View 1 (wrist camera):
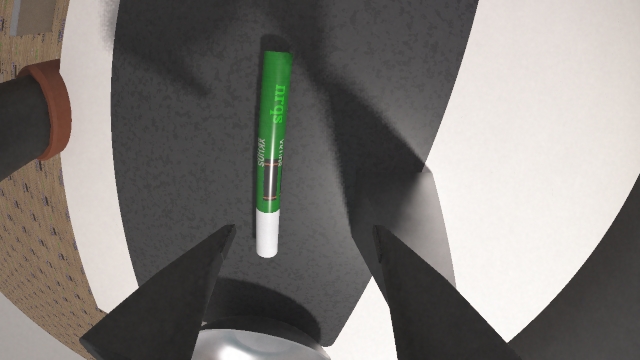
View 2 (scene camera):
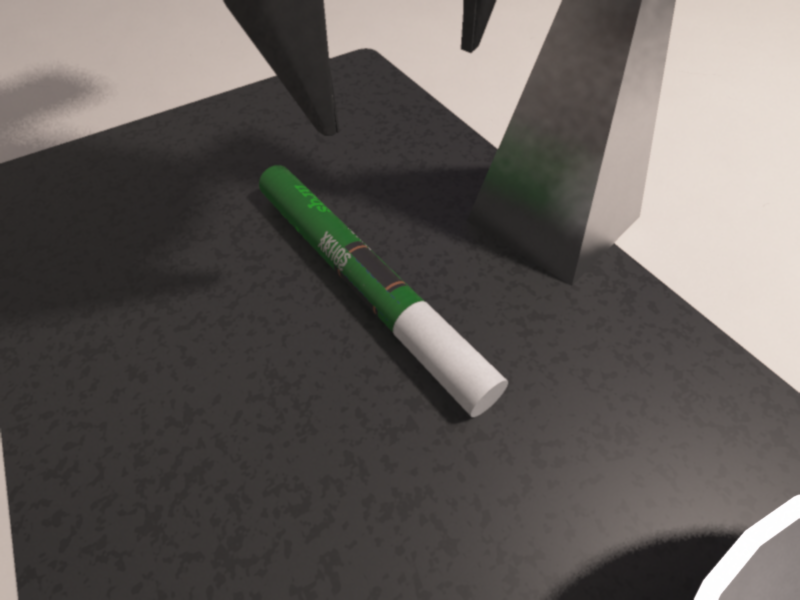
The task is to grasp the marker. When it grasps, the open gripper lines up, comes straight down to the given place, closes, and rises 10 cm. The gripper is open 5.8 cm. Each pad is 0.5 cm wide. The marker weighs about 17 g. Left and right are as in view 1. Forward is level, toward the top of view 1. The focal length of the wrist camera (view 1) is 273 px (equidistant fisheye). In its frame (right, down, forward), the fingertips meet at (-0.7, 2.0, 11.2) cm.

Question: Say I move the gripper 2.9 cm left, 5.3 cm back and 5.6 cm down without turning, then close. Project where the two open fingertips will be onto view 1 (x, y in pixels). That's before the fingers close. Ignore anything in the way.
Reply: (231, 239) and (311, 241)

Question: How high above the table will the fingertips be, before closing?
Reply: 1.6 cm

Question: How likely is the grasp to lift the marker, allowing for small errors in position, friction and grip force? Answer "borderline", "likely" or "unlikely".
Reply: unlikely
